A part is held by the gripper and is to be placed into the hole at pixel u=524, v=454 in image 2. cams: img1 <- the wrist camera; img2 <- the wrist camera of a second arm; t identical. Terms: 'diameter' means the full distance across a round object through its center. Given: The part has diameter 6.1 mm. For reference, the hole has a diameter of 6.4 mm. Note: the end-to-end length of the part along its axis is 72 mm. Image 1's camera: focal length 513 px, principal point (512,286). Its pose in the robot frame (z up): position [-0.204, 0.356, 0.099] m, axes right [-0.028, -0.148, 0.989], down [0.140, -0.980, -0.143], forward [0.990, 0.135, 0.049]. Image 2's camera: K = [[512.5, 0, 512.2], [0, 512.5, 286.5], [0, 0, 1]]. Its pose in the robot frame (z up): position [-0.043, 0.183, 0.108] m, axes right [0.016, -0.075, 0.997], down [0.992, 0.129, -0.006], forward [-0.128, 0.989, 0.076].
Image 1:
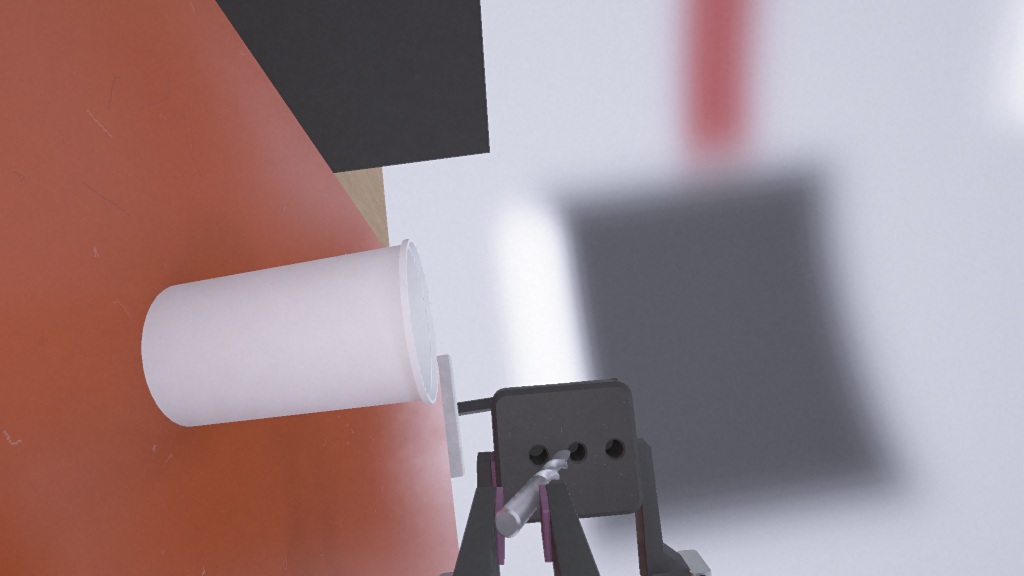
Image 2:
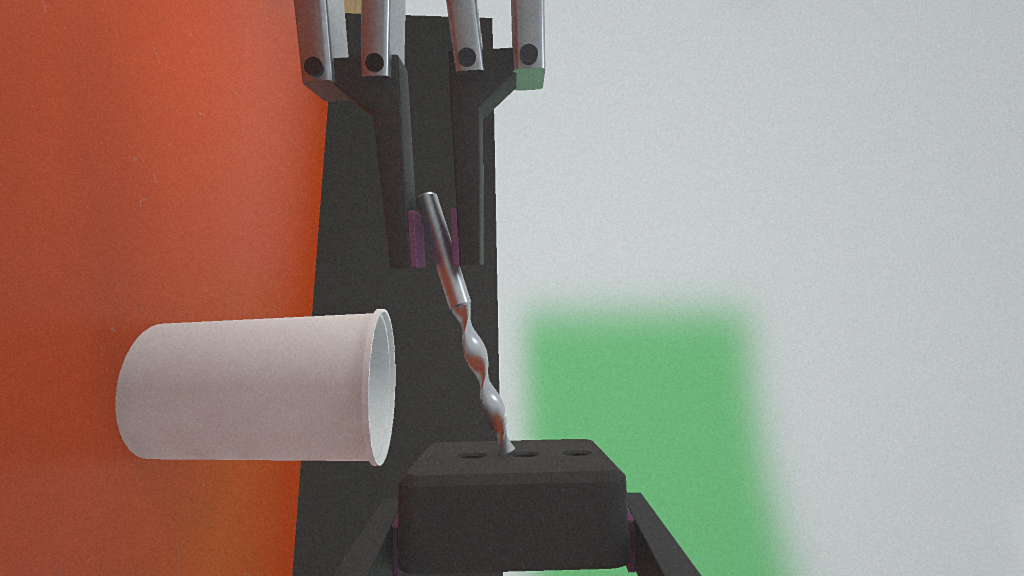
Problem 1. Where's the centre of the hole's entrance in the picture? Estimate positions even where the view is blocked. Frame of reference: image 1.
(576,452)

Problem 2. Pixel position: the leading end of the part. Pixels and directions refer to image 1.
(564,457)

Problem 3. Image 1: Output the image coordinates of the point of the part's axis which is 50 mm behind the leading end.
(530,496)

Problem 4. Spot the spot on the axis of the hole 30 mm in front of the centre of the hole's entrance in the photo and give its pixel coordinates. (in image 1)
(591,471)

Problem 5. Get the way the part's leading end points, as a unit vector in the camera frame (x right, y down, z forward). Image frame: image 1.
[0.27, 0.12, 0.96]

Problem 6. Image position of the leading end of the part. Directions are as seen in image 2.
(506,452)

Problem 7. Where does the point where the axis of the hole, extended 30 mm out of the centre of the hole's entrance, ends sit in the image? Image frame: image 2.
(521,338)

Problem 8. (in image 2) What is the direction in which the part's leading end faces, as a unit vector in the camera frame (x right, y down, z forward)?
[0.31, 0.94, -0.13]

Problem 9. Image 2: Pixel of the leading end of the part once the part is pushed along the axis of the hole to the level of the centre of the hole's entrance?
(506,455)

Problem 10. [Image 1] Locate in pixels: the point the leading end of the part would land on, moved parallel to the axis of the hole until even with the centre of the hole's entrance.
(563,456)

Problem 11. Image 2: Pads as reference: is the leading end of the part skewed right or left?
right

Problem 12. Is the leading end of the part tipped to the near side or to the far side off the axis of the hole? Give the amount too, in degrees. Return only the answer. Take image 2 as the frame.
near side, 0.2 degrees

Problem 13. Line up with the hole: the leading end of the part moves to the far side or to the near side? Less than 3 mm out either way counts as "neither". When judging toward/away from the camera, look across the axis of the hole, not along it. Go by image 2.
neither

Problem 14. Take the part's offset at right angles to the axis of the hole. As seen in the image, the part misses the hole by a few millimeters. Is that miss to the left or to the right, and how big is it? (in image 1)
To the left, 4.5 mm

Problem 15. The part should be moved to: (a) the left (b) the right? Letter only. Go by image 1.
b
